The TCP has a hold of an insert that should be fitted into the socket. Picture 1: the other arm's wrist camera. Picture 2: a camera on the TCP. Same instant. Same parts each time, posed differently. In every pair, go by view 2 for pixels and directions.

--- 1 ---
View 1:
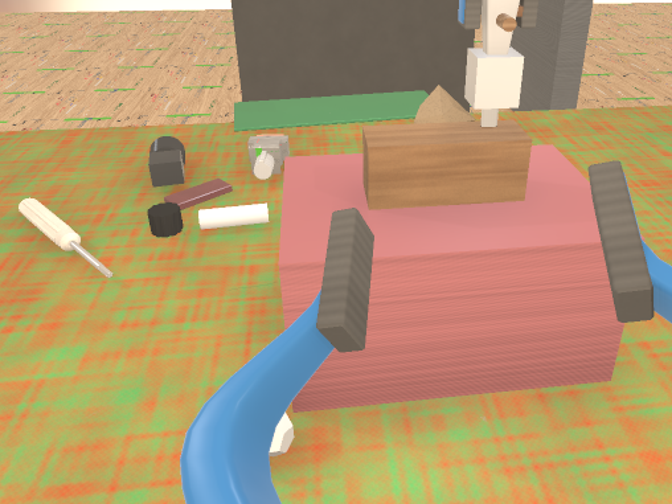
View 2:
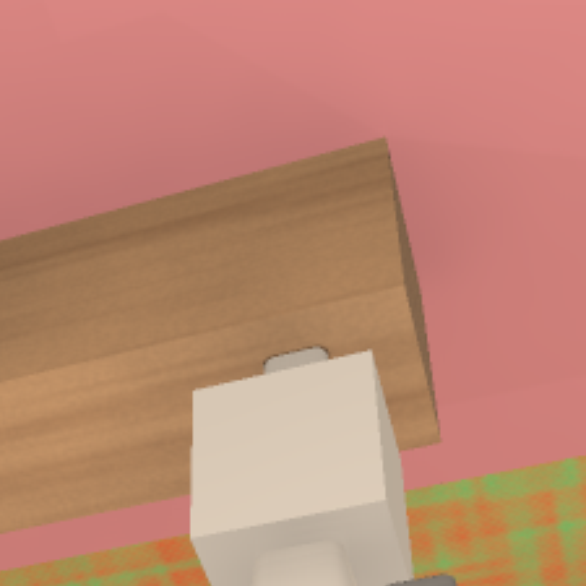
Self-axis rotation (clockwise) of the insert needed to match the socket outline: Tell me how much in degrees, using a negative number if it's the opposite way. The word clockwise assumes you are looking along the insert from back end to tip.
0
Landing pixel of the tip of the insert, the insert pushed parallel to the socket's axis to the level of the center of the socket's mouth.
(296, 360)
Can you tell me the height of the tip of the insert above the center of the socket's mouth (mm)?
0.2 mm

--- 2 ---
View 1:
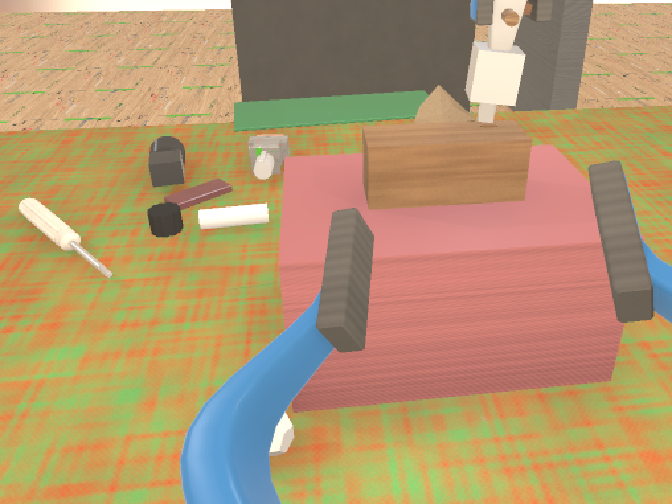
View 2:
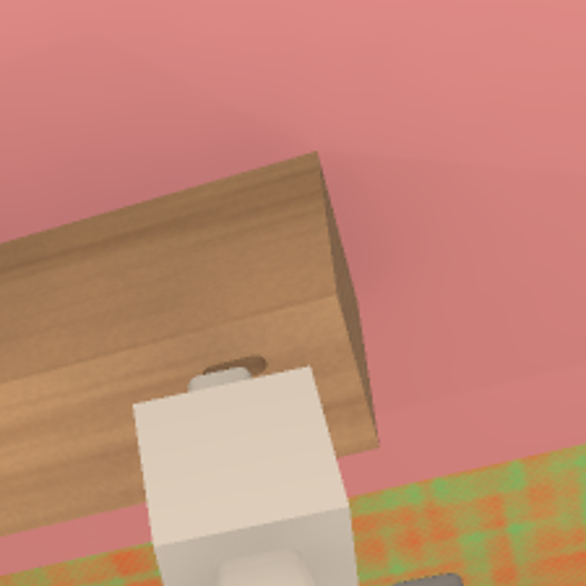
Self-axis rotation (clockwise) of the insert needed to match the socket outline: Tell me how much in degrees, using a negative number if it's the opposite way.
-8
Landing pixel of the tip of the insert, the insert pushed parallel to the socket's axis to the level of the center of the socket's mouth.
(218, 368)
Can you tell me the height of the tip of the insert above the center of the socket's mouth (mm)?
1.9 mm

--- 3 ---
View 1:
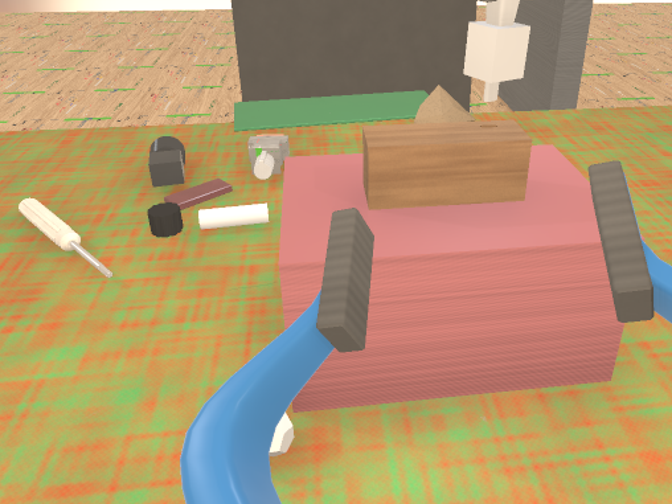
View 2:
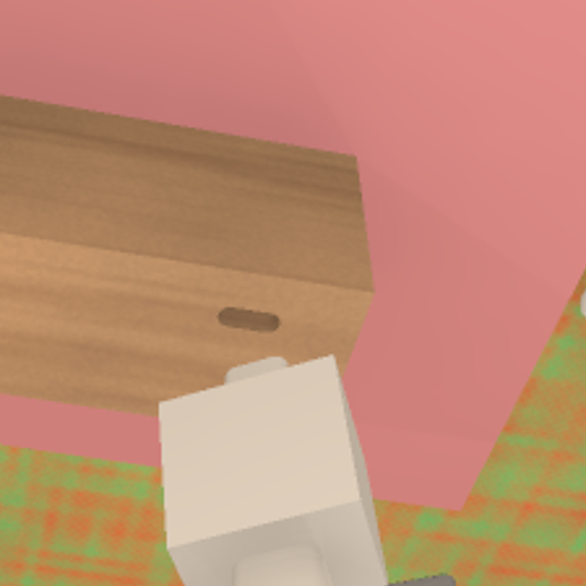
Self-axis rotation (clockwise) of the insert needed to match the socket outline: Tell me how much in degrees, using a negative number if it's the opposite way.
29
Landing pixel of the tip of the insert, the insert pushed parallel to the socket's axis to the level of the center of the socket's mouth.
(253, 308)
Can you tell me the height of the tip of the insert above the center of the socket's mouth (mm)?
10.8 mm
